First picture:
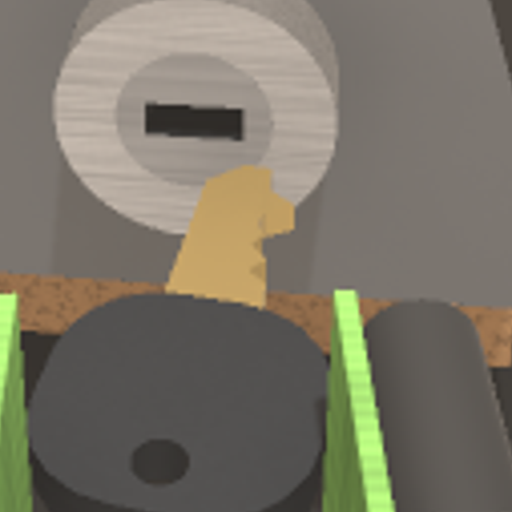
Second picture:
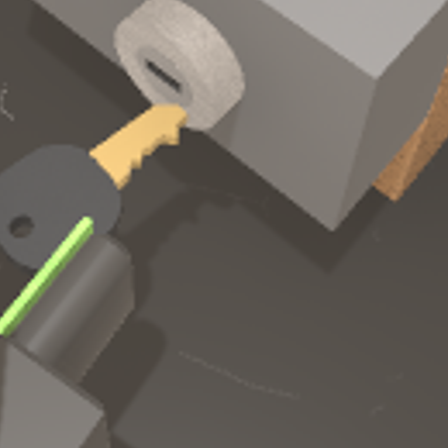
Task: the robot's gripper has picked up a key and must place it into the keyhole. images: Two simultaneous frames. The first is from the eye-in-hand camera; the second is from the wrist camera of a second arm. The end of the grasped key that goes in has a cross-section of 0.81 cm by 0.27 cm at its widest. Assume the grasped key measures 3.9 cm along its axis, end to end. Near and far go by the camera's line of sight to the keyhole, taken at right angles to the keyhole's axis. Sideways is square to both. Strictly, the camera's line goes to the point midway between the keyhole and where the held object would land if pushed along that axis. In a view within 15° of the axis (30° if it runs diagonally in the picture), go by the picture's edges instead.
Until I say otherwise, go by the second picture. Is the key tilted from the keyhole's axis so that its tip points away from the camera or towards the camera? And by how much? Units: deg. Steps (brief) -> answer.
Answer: If it were straight, the key would be seen about 67° from end-on
It's seen about 69° from end-on
Its rear end leans 69 - 67 = 2° away from the camera, so its tip points towards the camera
Answer: towards, 2°
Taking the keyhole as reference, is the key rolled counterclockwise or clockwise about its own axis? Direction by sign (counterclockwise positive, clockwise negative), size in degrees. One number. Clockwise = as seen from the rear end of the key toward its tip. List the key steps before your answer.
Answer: Across its tip, its midline runs from (178, 109) to (187, 117)
Matched to the keyhole, that would run from (178, 109) to (187, 117)
So it's rolled about 0°
Answer: 0
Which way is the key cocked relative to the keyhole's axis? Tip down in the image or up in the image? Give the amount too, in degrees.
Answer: down, 7°
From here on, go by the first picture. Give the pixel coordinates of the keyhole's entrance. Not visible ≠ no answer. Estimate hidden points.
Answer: (193, 121)
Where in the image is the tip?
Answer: (258, 179)
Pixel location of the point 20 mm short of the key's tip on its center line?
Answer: (208, 334)
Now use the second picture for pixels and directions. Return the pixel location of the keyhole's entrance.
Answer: (164, 76)
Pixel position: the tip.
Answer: (183, 113)
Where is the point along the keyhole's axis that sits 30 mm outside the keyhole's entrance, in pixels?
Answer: (39, 190)
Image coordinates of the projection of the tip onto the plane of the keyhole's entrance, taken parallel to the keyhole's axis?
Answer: (187, 109)
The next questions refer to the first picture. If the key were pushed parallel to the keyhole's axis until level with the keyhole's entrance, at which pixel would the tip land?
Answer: (259, 171)
